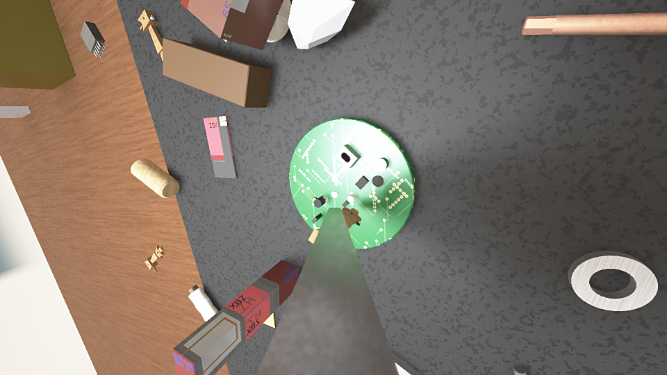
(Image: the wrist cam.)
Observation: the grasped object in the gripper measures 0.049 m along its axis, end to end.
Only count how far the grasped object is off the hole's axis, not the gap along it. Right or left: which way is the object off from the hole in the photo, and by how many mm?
Right, 7 mm
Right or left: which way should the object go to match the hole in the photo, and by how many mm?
Left, 7 mm
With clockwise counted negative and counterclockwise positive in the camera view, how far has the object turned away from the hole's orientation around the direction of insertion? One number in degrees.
+12°
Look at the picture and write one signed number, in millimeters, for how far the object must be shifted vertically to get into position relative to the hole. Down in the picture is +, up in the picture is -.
-34 mm
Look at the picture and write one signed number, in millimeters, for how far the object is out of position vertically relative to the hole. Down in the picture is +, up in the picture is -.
+34 mm
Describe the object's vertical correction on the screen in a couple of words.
Move it up
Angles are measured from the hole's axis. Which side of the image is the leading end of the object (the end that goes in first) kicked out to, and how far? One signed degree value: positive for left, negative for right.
5°
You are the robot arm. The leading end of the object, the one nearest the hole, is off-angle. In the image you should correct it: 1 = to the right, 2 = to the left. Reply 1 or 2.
1
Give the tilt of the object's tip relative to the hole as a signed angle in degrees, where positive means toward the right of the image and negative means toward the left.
-5°
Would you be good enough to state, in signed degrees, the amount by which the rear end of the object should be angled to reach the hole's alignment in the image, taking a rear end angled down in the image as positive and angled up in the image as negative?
+4°
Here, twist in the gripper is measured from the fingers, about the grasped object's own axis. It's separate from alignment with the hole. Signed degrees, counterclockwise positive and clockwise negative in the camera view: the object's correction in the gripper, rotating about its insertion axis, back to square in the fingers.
24°
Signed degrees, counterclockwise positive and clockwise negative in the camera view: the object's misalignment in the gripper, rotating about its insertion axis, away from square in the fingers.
-24°
